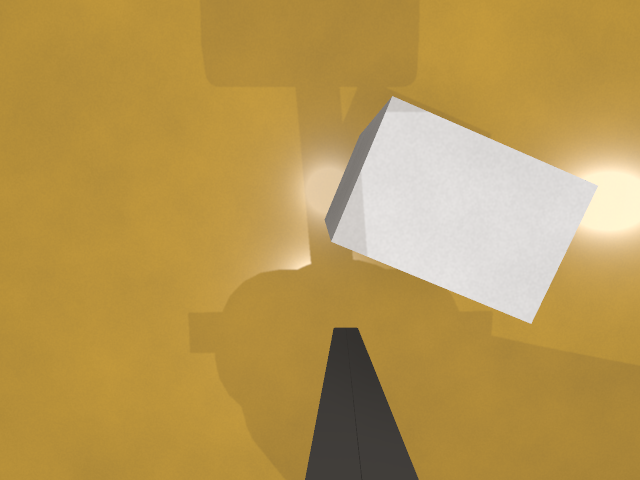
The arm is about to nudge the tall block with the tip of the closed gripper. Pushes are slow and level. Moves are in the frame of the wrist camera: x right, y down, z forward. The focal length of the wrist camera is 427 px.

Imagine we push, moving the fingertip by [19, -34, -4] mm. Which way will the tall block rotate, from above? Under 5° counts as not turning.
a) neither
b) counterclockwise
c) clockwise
a
